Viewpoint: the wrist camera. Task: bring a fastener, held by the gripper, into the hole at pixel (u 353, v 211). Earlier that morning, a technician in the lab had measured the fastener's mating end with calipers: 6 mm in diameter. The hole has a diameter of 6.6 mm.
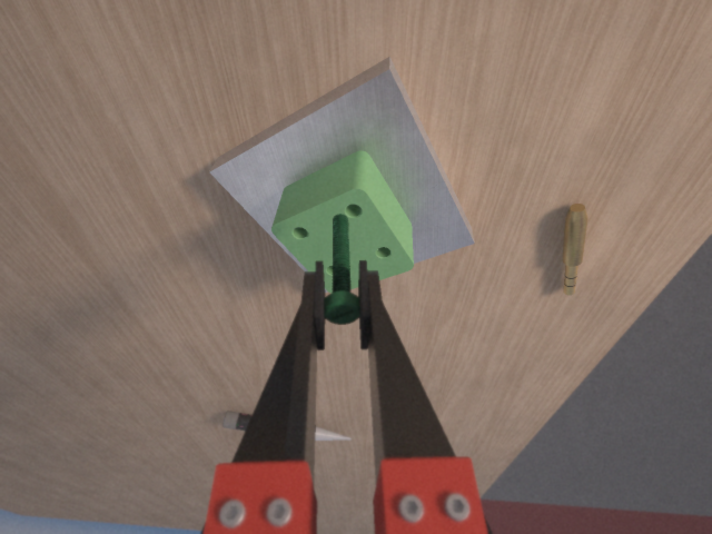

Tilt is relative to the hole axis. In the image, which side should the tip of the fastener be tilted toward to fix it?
Right

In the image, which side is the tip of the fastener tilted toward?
Left

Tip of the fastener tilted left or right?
Left

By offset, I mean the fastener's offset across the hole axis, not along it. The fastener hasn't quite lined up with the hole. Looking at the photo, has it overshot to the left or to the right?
It has overshot to the left.

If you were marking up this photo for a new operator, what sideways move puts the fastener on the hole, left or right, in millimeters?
Right, 4.6 mm

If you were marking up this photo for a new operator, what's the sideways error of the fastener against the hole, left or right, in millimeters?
Left, 4.6 mm

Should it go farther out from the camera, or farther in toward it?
Farther out from the camera, 9.2 mm.

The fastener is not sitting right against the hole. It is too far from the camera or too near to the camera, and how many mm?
Too near to the camera, by 9.2 mm.
